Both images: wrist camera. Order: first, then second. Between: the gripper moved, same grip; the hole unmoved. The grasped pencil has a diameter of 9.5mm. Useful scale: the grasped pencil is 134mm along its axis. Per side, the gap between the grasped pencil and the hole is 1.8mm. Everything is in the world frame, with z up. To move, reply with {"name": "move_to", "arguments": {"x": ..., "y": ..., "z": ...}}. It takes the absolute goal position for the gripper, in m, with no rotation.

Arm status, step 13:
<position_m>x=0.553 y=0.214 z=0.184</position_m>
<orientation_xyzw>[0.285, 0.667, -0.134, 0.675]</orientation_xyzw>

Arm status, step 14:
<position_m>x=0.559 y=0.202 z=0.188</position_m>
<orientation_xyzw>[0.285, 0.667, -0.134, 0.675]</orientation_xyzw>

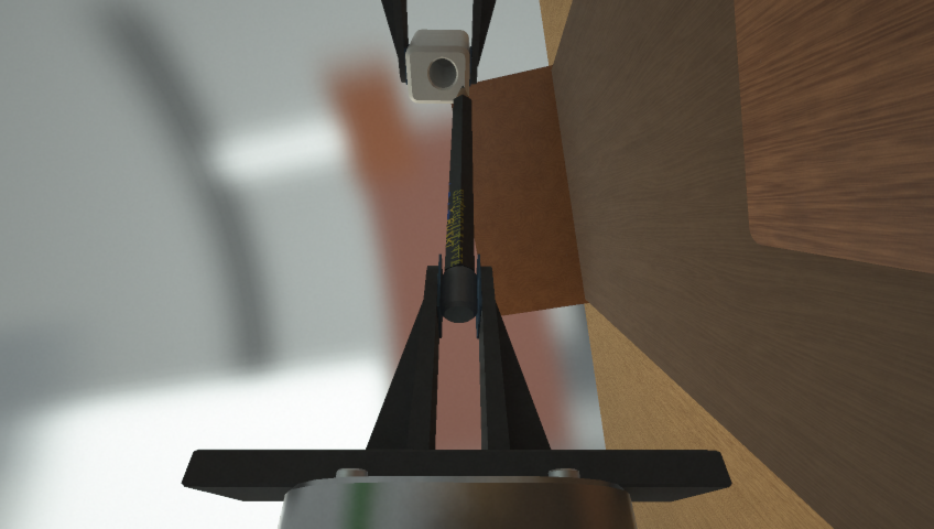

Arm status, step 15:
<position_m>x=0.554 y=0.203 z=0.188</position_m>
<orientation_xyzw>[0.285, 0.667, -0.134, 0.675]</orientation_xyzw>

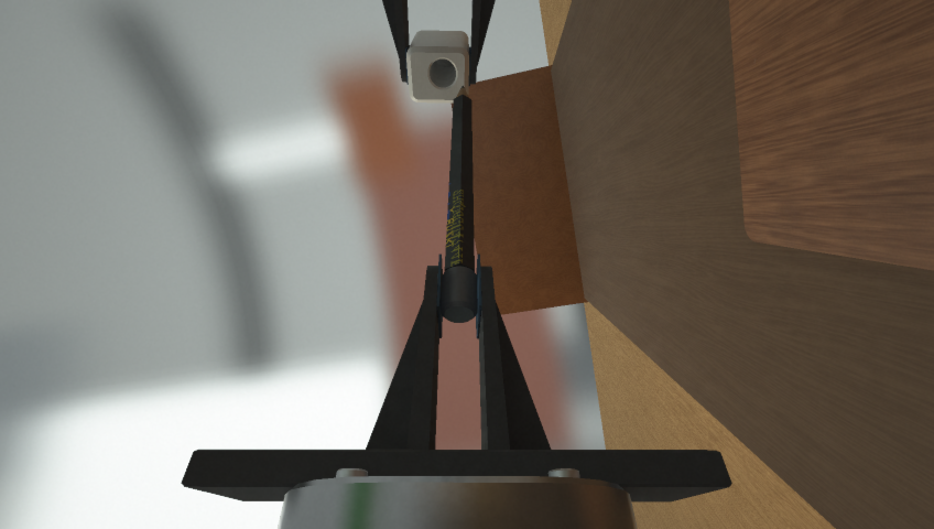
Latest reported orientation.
[0.285, 0.667, -0.134, 0.675]
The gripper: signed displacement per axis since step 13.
x=0.001 y=-0.011 z=0.004
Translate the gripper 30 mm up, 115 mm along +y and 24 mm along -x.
{"name": "move_to", "arguments": {"x": 0.530, "y": 0.318, "z": 0.218}}
